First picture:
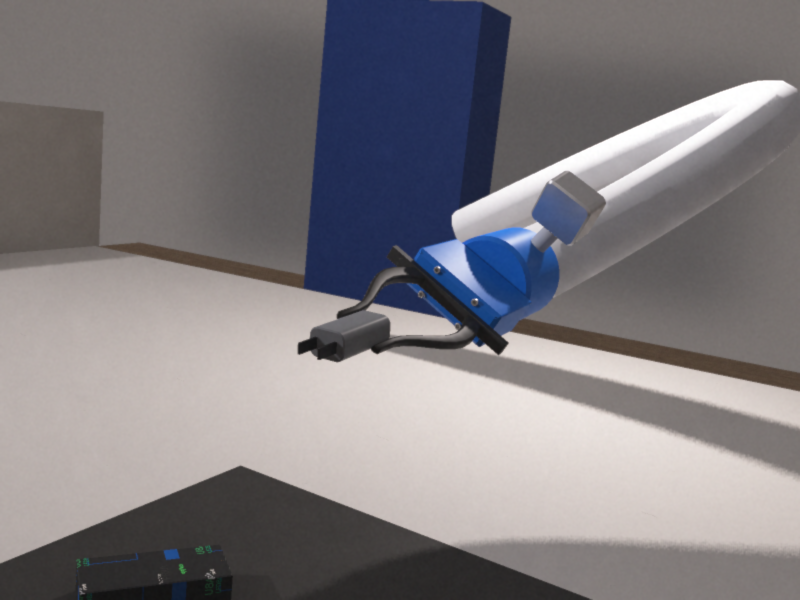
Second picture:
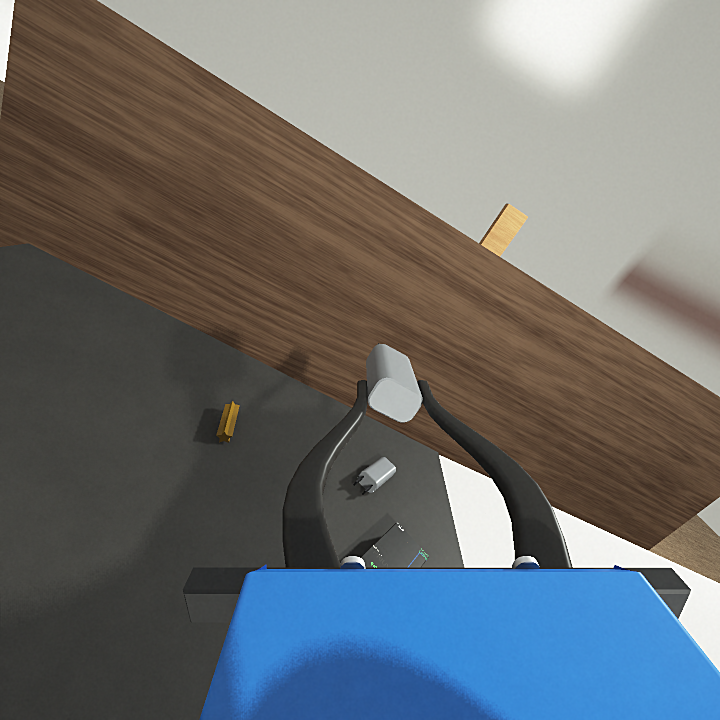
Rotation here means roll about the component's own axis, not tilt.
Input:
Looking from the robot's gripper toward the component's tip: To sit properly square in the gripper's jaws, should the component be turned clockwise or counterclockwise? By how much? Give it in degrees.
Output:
29° counterclockwise
